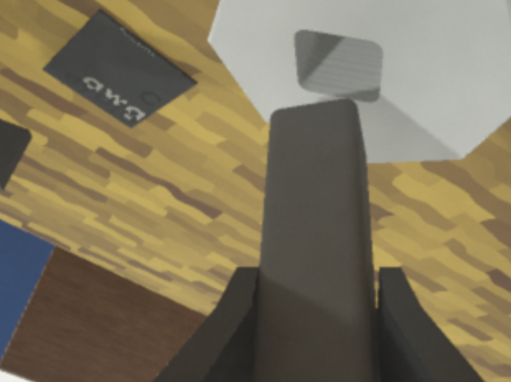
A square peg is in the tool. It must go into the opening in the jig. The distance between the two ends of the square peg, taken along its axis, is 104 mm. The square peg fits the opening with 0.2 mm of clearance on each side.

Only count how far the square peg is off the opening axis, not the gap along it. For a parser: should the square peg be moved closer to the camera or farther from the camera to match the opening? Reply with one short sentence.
It should be moved closer to the camera.

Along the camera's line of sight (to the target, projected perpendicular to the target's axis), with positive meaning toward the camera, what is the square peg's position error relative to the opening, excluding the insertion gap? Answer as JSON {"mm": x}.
{"mm": -9.3}

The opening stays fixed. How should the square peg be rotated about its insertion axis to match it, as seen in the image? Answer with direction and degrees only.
clockwise 11 degrees

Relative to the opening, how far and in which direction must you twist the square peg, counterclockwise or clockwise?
Twist it 11° clockwise.

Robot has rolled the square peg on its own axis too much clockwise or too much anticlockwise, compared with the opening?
anticlockwise

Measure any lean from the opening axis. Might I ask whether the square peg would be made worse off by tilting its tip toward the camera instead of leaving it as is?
No

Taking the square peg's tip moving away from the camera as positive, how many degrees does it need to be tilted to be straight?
-17°

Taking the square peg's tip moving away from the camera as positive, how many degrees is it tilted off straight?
17°

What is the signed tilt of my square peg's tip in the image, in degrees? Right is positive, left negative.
-11°

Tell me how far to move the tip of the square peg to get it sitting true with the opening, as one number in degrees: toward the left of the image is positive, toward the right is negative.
-11°

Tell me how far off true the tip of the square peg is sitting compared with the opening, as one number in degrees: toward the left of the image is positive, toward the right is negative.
11°

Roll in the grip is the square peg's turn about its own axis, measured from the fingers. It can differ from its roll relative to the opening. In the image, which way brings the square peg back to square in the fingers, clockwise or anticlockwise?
clockwise
